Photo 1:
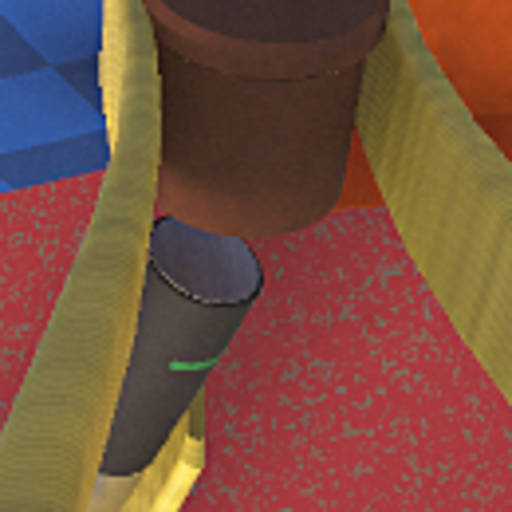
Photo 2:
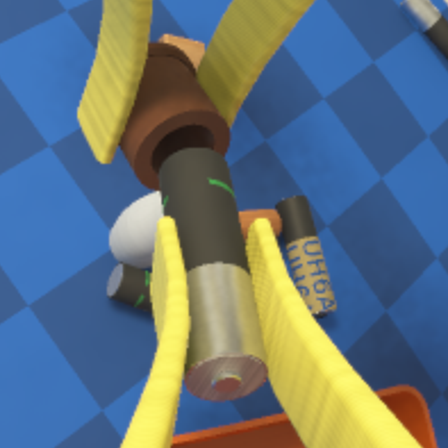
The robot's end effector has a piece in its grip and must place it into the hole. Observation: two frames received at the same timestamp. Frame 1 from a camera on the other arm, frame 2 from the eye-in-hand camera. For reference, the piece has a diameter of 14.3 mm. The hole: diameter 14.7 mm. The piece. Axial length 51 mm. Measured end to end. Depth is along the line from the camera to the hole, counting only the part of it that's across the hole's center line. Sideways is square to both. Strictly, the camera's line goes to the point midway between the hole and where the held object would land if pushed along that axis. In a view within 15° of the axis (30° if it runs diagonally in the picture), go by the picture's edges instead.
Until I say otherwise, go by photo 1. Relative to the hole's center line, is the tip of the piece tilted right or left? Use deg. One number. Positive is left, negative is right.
-17
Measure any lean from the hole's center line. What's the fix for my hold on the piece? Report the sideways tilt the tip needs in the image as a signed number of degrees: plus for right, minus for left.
-17°
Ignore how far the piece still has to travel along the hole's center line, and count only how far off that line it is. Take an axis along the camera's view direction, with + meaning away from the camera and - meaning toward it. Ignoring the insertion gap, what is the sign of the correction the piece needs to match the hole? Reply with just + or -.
+
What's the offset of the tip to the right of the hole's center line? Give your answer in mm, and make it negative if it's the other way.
-2.5
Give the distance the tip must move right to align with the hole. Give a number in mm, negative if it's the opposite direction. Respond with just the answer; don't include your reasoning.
2.5
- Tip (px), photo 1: [205, 258]
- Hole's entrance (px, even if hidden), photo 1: [240, 169]
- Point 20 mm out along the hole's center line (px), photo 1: [220, 307]
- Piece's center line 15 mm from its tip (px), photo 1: [153, 346]
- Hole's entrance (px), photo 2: [183, 152]
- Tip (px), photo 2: [193, 172]
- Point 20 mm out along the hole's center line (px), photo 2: [223, 216]
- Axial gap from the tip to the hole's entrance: 10.0 mm
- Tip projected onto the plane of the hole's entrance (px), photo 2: [174, 141]
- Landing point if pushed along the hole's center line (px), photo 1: [214, 187]
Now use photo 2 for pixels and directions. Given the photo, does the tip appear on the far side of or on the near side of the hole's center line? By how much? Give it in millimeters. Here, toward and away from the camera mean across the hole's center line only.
4.2 mm to the near side
